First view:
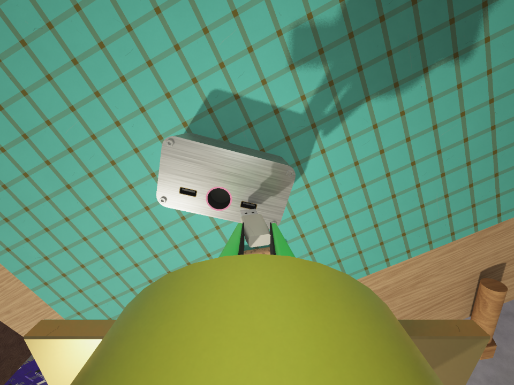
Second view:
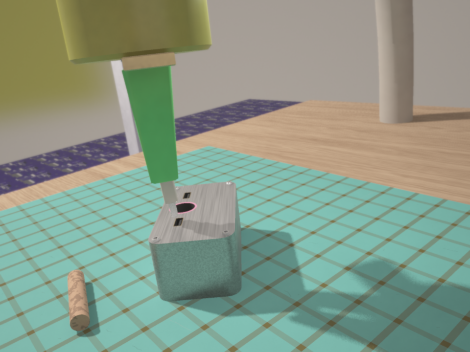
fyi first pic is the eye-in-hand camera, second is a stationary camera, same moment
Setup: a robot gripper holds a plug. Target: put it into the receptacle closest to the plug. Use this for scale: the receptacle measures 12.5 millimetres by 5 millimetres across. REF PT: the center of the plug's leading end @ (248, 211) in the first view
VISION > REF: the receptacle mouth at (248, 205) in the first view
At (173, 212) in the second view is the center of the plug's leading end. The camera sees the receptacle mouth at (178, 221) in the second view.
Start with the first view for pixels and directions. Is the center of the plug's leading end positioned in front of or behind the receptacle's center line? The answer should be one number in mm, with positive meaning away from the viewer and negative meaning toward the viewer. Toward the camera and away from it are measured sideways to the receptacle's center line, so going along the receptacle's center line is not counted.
1.9

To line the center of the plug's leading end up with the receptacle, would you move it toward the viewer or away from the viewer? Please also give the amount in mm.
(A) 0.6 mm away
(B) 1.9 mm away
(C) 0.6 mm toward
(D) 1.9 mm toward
D

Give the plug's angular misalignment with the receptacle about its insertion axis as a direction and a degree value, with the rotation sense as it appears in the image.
anticlockwise 14.9 deg

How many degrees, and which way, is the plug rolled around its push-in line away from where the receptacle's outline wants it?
14.9° counterclockwise.

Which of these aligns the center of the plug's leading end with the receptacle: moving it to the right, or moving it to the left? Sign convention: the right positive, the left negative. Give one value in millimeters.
0.6

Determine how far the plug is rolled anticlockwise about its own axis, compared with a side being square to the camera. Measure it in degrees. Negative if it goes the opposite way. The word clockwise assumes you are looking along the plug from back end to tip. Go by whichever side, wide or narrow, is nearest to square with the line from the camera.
-19.1

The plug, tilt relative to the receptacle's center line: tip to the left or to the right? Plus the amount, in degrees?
left, 10.9°

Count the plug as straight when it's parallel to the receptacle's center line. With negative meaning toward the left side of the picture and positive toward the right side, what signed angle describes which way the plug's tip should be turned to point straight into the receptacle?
+10.9°

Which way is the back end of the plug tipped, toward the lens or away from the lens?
Away from the lens

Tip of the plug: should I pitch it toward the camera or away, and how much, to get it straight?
Away, 3.4°

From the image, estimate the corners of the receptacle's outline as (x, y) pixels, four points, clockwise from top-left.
(241, 201), (257, 204), (255, 210), (240, 206)

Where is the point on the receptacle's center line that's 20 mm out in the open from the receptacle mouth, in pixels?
(248, 216)

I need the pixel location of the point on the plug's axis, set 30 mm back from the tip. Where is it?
(257, 234)

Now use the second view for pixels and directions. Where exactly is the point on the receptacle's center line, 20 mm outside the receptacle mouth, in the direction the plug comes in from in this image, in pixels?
(173, 195)

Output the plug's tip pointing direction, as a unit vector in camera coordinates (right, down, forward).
[0.12, 0.85, 0.51]

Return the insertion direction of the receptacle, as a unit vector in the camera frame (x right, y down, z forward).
[0.11, 0.94, 0.33]

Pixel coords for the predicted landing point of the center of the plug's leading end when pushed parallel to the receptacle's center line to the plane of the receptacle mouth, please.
(175, 222)

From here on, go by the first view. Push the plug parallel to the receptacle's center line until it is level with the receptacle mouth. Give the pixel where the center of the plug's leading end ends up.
(248, 207)
